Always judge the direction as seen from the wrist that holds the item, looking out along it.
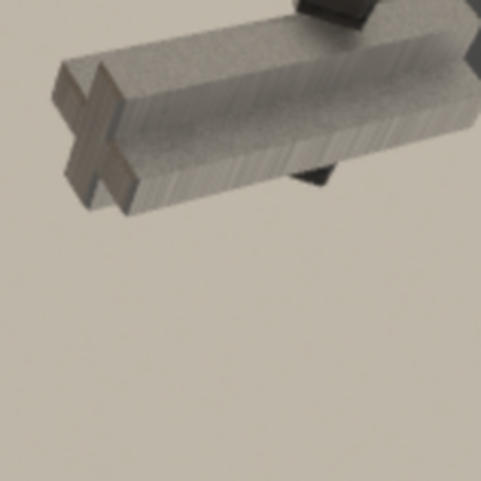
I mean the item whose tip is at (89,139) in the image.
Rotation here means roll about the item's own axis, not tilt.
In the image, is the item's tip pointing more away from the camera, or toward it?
toward

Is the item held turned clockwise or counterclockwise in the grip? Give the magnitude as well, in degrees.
counterclockwise, 14°
